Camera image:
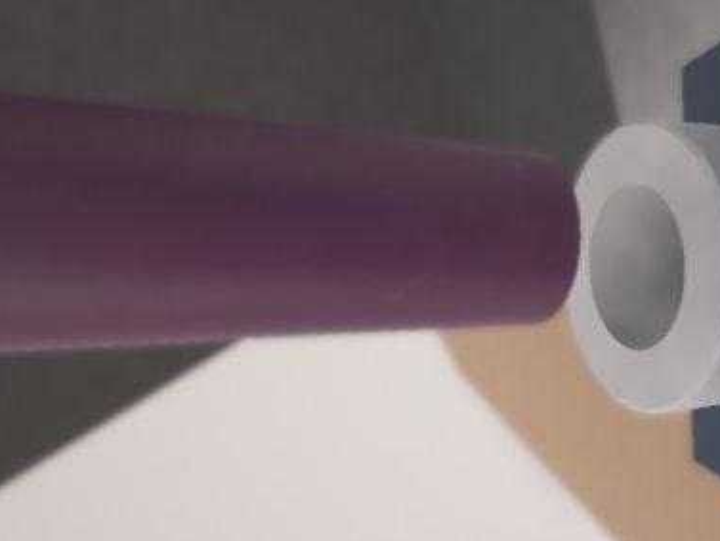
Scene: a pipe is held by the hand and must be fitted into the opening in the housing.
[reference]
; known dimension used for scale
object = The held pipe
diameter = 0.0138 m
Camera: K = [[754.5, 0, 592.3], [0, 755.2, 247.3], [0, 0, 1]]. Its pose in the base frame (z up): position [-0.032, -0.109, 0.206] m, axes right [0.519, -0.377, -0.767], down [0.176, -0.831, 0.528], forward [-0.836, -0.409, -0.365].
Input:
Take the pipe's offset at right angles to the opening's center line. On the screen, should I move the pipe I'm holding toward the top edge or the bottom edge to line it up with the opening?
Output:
bottom
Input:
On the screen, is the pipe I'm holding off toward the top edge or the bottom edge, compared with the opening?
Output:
top
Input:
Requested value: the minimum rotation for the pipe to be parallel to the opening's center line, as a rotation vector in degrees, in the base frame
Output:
[3, -4, 2]
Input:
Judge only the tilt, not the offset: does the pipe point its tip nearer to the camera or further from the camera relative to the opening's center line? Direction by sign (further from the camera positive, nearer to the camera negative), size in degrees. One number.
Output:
5
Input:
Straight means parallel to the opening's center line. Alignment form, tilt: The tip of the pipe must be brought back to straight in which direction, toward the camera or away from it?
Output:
The tip must be brought back 5° toward the camera.
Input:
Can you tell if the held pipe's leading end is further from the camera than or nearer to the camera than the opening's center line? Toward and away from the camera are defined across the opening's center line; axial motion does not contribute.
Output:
Further
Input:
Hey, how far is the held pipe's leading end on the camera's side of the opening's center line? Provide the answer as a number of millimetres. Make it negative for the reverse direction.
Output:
-0.7
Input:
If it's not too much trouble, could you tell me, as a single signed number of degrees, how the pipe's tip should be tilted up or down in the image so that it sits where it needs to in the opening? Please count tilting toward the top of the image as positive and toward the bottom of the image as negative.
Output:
+2°
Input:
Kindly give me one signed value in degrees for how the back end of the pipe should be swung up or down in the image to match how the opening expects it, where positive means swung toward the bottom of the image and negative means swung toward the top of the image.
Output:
+2°
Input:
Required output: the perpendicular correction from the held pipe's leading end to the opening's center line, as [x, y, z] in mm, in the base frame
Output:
[1.2, -2.0, 1.2]
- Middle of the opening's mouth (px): (632, 266)
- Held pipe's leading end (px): (530, 238)
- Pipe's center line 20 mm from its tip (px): (265, 230)
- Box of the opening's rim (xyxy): [589, 183, 684, 350]
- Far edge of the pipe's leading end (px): (488, 240)
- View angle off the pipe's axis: 58°
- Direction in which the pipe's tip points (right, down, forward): [0.80, 0.02, 0.60]
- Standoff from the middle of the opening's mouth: 9.3 mm
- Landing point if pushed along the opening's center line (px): (627, 237)
